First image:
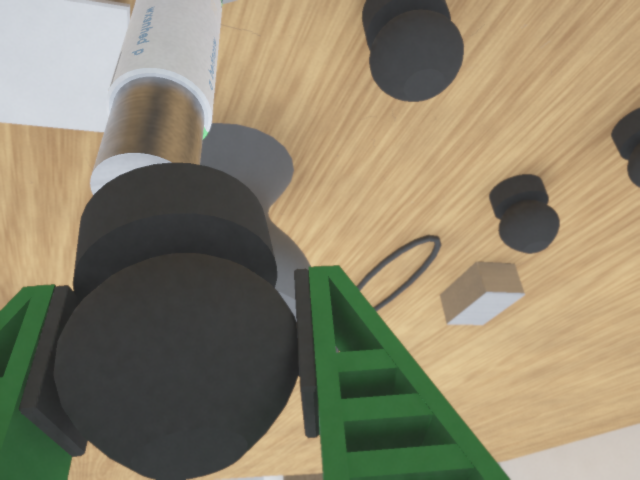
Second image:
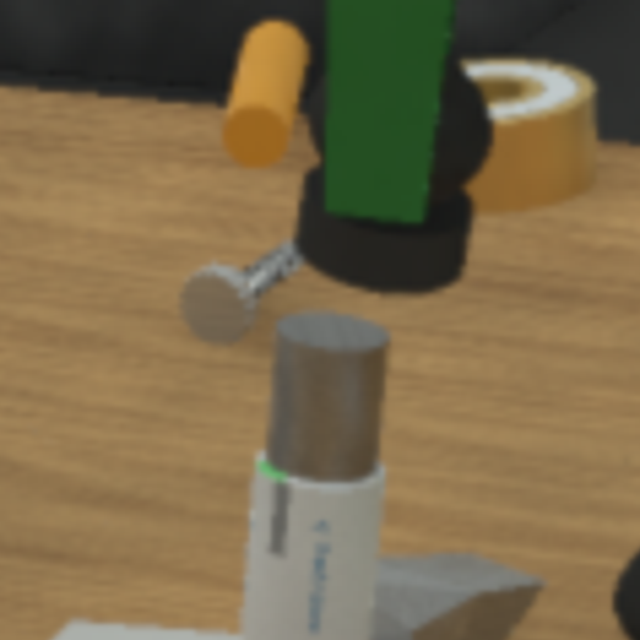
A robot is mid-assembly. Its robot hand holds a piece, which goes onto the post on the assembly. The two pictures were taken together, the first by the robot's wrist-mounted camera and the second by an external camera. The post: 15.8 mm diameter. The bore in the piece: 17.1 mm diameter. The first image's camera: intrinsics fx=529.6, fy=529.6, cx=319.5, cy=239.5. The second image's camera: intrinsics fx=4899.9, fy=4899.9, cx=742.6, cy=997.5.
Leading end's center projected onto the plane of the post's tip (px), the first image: (186, 161)
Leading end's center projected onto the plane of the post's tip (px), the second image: (369, 353)
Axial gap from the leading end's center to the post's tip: 14.0 mm
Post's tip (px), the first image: (144, 191)
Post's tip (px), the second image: (332, 331)
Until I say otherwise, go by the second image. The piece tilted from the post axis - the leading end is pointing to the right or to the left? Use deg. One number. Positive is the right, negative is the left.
-3.7
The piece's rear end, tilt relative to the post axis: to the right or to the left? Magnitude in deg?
Right, 3.7 degrees
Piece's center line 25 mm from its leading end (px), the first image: (188, 407)
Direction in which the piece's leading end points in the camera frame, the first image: [-0.23, -0.70, 0.68]
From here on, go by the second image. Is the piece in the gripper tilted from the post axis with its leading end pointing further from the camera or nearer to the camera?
Further
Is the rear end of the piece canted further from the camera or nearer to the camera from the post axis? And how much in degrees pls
Nearer, 9.1 degrees
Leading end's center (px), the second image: (379, 255)
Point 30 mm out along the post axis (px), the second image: (352, 120)
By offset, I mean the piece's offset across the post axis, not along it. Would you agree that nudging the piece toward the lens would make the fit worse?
Yes
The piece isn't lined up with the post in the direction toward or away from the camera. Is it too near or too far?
Too near
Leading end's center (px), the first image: (177, 233)
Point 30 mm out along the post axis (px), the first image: (109, 369)
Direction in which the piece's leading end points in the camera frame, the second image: [-0.19, 0.81, 0.56]
